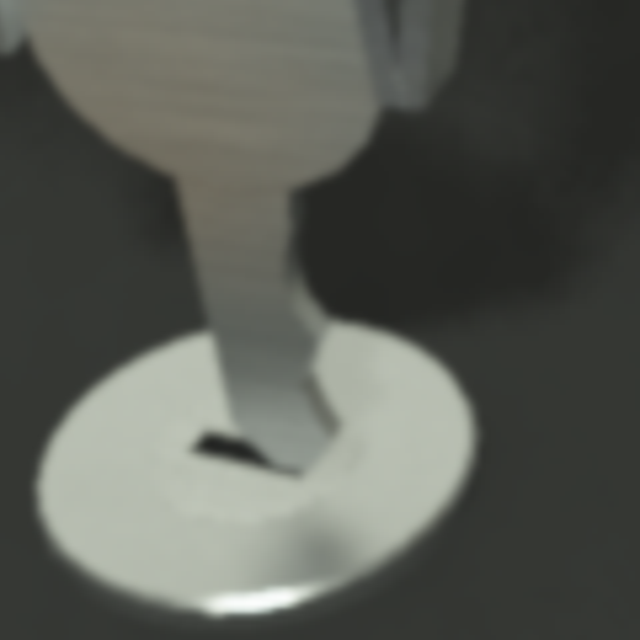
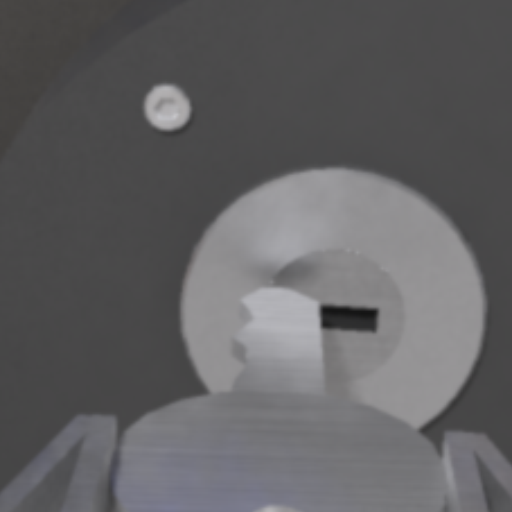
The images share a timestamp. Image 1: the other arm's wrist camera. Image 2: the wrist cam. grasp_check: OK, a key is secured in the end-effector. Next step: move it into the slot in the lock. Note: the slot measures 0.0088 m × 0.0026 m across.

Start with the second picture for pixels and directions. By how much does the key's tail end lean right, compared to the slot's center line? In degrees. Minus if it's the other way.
1
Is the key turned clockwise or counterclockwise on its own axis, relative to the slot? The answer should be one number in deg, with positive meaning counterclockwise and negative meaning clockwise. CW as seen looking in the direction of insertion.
2
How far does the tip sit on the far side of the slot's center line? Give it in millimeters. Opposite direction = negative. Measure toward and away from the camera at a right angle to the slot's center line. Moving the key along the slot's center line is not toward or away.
-3.3
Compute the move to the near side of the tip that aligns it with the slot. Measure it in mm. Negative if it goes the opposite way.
-3.3
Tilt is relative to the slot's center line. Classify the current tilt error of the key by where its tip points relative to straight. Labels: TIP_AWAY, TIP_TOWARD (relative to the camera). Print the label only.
TIP_TOWARD
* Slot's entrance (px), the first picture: (252, 454)
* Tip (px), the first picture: (299, 461)
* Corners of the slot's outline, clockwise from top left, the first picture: (205, 429), (319, 455), (300, 479), (187, 452)
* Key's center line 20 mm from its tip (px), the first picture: (246, 208)
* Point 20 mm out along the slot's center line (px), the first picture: (200, 215)
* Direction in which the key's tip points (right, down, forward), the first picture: [0.22, 0.80, 0.55]
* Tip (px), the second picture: (274, 296)
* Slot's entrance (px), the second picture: (332, 317)
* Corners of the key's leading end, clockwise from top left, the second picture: (262, 287), (287, 288), (287, 306), (261, 305)
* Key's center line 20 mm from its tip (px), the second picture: (275, 392)
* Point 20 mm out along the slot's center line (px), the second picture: (335, 404)
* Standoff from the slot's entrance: 3.2 mm
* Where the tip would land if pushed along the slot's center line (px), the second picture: (275, 284)
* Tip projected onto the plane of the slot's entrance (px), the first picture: (307, 499)
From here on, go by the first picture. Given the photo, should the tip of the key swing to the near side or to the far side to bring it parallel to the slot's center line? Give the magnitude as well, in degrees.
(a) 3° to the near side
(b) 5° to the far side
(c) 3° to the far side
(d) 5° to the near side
c
